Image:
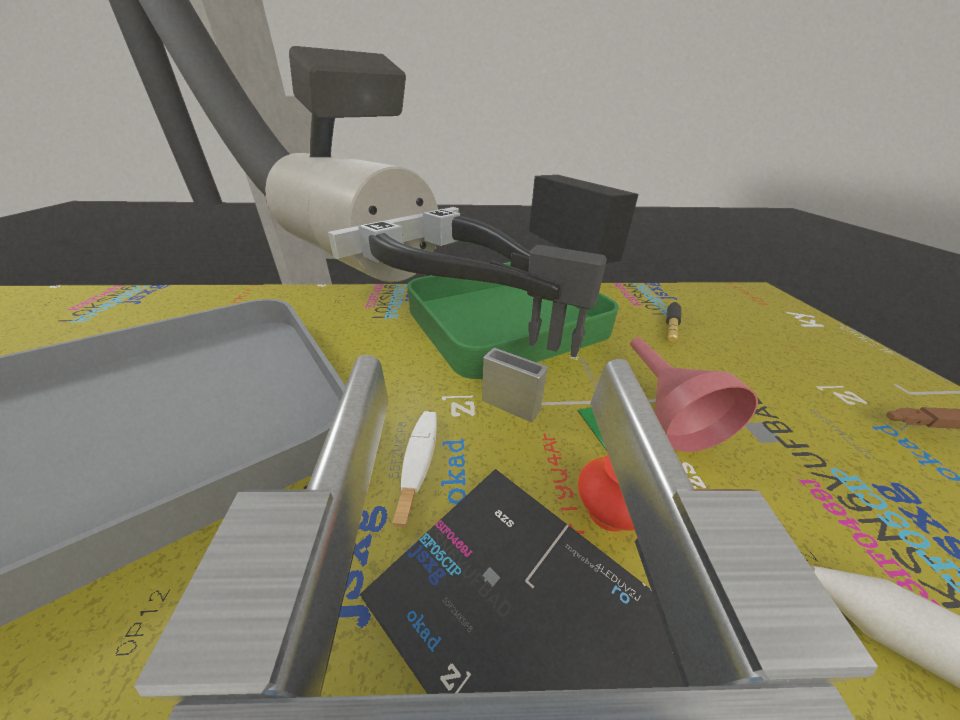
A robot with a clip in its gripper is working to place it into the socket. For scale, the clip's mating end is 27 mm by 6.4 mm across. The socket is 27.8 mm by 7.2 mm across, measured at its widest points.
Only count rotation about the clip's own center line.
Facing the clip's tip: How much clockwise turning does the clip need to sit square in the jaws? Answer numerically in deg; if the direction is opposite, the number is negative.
-16.2

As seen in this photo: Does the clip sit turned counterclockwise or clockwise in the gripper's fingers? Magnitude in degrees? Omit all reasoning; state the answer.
16.2° counterclockwise

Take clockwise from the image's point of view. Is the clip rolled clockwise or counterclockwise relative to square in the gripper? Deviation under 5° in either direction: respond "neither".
counterclockwise

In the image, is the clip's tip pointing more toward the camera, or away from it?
away
